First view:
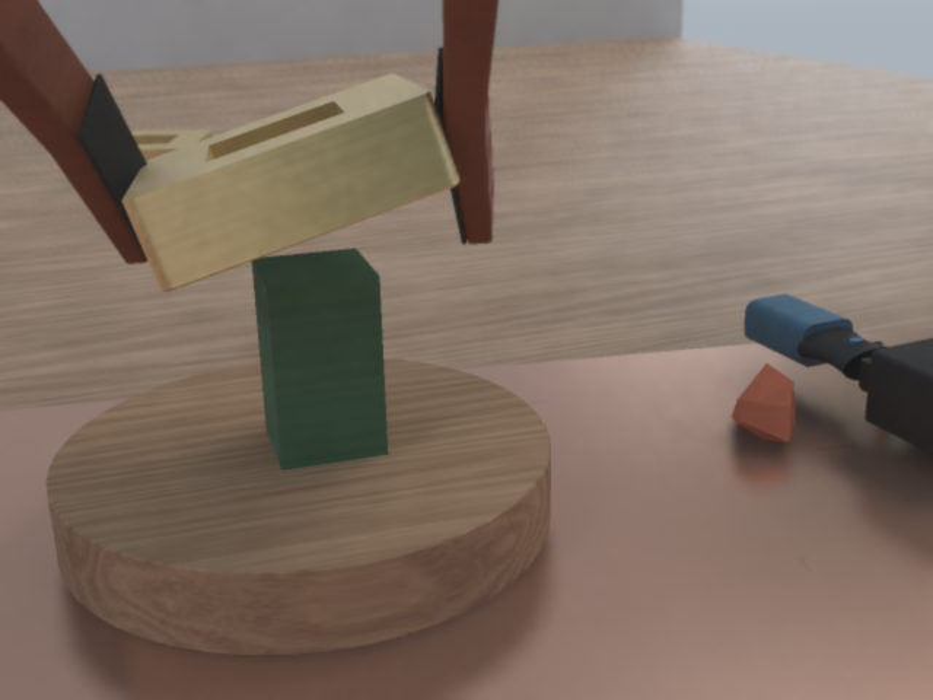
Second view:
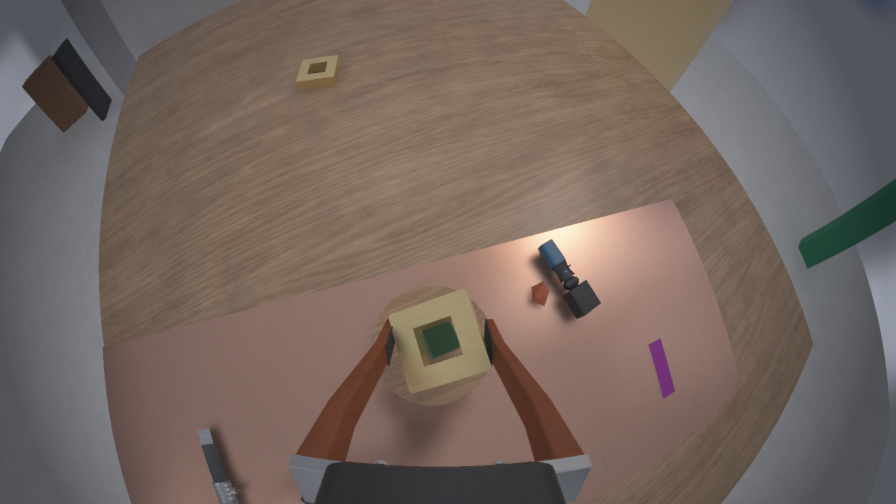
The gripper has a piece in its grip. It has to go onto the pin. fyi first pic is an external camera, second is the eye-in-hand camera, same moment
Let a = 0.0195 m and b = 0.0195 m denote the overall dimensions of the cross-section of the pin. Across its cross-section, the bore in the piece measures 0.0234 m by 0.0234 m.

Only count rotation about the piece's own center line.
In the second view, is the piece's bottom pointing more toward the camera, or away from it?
Away
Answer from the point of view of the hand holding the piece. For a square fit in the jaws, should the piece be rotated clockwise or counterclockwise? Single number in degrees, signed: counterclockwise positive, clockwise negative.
-17
